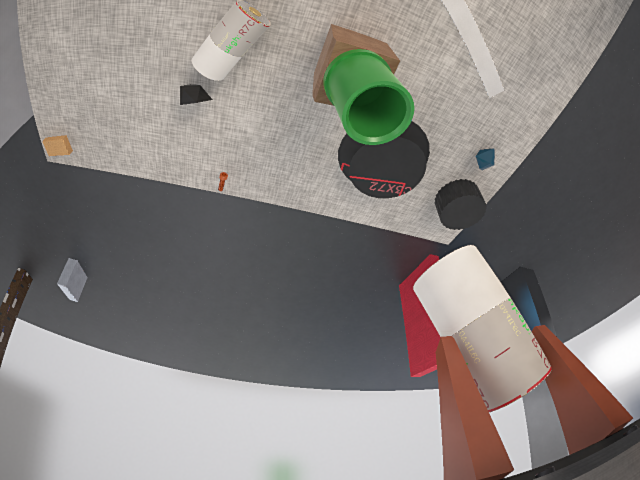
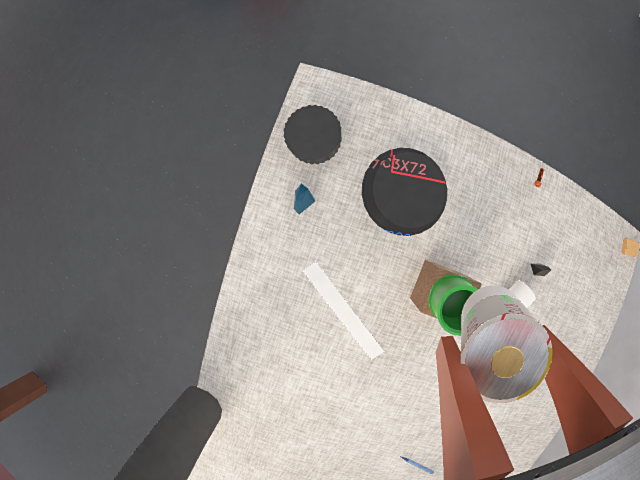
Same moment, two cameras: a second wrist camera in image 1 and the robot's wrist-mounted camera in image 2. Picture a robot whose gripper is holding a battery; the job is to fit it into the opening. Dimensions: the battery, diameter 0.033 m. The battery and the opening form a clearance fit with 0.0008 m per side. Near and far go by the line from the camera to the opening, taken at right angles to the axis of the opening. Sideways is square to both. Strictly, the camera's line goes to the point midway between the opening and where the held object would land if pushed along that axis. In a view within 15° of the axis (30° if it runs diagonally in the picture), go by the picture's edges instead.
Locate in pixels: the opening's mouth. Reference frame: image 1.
(379, 114)
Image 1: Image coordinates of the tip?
(445, 269)
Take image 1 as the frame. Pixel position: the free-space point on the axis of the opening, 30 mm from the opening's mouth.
(397, 146)
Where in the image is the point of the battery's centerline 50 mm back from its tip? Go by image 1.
(504, 368)
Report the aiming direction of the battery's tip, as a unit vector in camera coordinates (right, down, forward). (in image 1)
[-0.37, -0.76, 0.53]
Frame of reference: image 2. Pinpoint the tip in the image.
(491, 316)
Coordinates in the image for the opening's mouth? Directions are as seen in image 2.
(462, 311)
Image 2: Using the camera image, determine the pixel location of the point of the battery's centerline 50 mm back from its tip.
(503, 350)
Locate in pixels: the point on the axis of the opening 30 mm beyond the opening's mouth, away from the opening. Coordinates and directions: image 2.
(471, 321)
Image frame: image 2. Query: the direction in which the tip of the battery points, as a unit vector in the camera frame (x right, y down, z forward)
[0.44, -0.01, 0.90]
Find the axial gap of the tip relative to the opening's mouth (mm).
89 mm
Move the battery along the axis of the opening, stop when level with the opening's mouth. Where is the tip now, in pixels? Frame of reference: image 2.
(457, 286)
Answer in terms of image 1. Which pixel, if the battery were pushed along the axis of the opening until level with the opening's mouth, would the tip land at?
(385, 142)
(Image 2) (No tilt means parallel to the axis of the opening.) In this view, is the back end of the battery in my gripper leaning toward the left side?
Yes
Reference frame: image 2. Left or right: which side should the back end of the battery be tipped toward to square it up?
Right
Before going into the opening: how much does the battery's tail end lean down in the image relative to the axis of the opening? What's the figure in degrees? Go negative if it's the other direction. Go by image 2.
-1
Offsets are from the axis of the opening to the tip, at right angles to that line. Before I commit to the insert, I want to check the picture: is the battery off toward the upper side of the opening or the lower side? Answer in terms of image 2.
It's off toward the upper side in the picture.
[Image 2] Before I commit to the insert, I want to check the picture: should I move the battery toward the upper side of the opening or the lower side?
Move it toward the lower side in the picture.
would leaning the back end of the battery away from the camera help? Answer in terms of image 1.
no
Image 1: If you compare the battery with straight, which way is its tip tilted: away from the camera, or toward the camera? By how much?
Toward the camera, 7 degrees
